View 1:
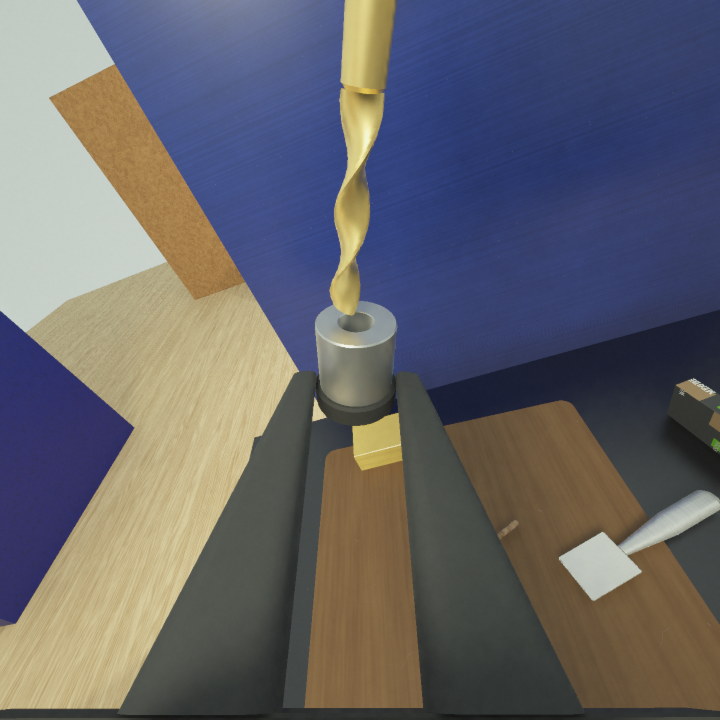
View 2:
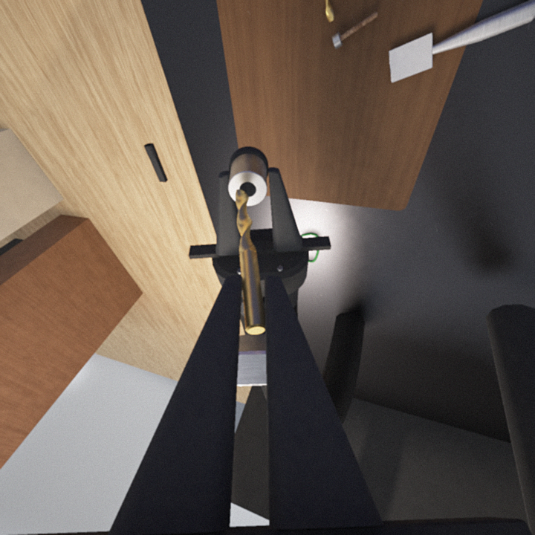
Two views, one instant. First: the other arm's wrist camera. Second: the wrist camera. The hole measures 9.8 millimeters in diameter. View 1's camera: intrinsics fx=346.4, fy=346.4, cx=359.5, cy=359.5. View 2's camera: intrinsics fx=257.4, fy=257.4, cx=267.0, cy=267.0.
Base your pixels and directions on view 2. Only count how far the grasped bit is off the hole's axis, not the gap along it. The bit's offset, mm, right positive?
-3.4 mm

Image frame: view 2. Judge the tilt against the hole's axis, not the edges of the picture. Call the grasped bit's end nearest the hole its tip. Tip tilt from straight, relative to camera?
3° toward the camera.

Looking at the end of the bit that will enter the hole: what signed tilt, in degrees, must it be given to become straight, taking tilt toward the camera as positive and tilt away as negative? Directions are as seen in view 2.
-3°

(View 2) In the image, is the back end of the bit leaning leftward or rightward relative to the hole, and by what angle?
Rightward, 6°
